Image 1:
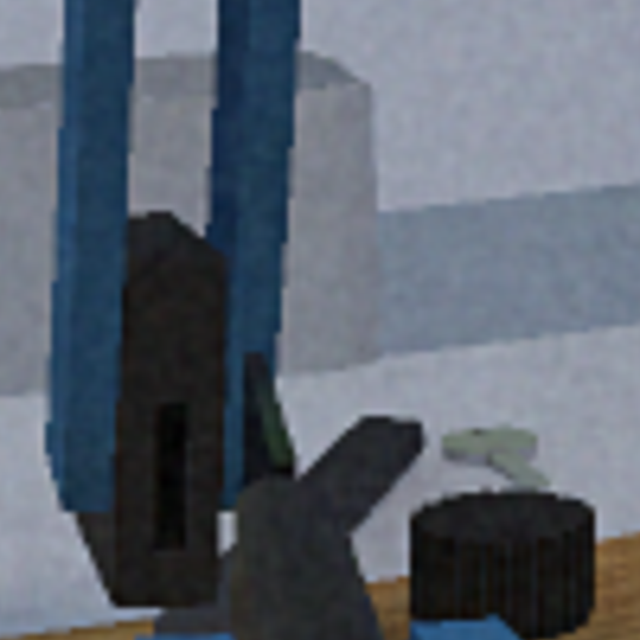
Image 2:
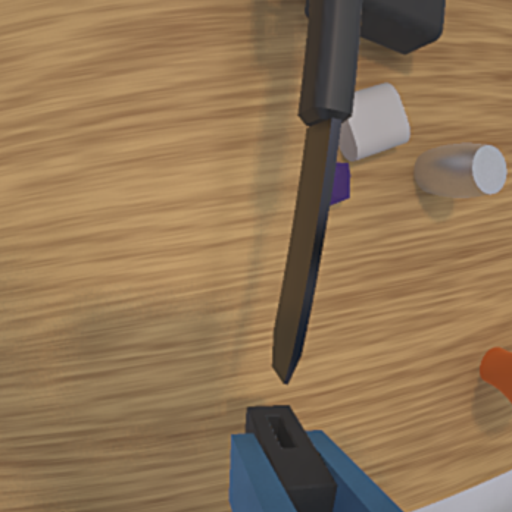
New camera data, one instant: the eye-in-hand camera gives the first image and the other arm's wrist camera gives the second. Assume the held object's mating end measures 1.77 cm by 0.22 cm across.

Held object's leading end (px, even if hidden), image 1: x=248, y=414
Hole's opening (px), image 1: x=172, y=479
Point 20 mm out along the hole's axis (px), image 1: x=199, y=522
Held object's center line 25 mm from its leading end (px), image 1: x=261, y=468
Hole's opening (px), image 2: x=280, y=430
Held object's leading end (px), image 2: x=279, y=375
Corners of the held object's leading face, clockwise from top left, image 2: x=271, y=366, x=275, y=367, x=288, y=384, x=283, y=384
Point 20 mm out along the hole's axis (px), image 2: x=286, y=361
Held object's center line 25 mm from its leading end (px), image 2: x=300, y=269
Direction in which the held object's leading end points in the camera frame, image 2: [-0.14, 0.98, 0.15]
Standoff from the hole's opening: 21.3 mm
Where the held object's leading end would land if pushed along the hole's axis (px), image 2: x=272, y=455
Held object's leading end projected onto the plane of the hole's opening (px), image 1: x=215, y=377
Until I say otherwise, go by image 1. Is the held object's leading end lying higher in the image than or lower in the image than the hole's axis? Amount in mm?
13.1 mm higher
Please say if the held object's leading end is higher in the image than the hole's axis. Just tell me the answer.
Yes
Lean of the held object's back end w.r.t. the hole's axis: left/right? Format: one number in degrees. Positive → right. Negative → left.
-8
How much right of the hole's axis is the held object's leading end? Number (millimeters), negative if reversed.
5.2
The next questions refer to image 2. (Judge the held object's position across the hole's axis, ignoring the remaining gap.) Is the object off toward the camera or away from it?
toward
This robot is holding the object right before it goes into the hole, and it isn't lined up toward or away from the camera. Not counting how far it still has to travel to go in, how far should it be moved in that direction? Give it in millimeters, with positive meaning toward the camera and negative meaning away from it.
-14.0 mm
